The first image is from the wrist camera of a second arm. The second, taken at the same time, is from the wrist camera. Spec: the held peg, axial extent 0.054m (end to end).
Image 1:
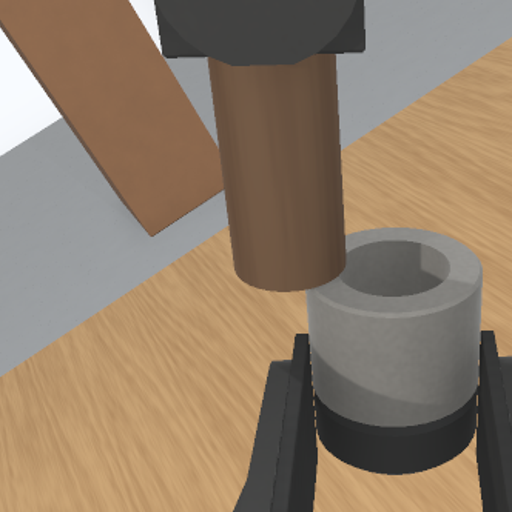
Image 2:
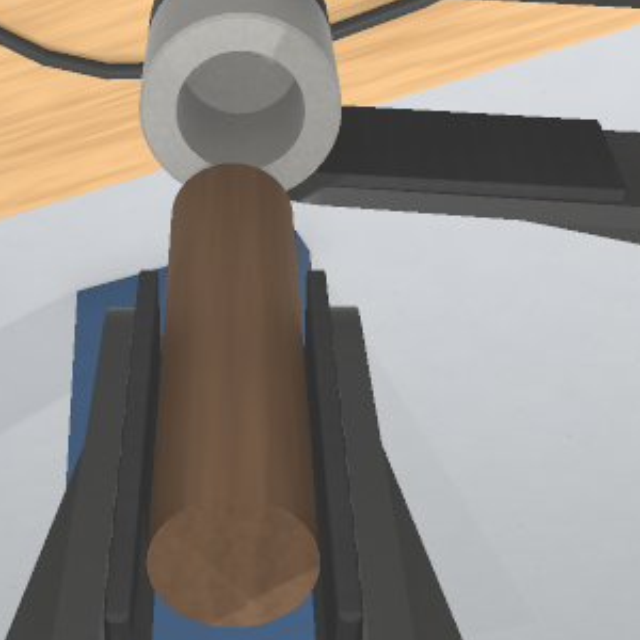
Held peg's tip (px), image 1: [290, 263]
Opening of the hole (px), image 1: [393, 267]
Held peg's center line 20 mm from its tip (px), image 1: [275, 92]
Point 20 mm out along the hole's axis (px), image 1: [390, 97]
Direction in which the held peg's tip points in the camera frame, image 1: [0.01, 0.79, 0.61]
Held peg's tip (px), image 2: [232, 218]
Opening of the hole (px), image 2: [240, 112]
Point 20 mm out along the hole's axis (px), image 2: [241, 204]
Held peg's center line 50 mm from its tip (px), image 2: [233, 531]
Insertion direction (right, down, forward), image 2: [-0.01, -0.56, 0.83]
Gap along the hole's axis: 0.5 mm
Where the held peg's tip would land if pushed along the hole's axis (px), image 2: [232, 215]
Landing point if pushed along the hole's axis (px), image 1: [290, 267]

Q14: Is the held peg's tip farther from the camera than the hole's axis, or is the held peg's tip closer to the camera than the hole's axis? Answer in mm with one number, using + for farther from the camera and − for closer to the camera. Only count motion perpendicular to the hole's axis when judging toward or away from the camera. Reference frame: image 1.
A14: 1.0

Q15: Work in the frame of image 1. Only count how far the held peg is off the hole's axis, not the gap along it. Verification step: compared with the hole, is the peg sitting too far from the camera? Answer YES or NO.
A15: YES

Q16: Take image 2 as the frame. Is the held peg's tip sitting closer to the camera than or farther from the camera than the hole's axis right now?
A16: Farther

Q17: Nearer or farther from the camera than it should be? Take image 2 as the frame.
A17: farther
